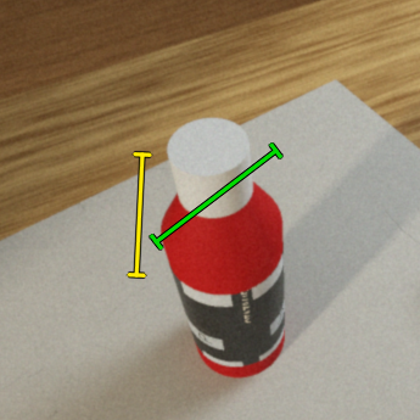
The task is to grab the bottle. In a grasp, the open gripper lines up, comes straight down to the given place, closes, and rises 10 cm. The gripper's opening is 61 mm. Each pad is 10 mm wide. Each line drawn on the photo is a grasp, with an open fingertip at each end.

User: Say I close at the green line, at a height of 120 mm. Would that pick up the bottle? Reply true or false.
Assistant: true
